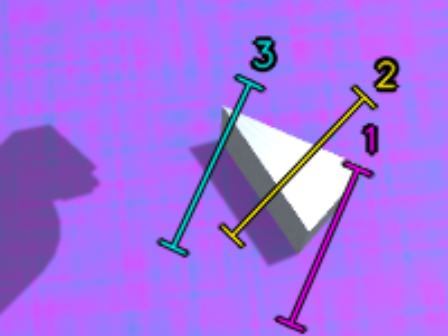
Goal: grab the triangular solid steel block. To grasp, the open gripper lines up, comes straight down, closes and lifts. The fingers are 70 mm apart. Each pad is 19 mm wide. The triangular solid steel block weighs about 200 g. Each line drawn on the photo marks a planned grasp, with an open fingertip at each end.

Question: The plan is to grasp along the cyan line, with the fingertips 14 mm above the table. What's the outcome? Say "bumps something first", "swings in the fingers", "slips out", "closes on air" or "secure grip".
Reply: secure grip
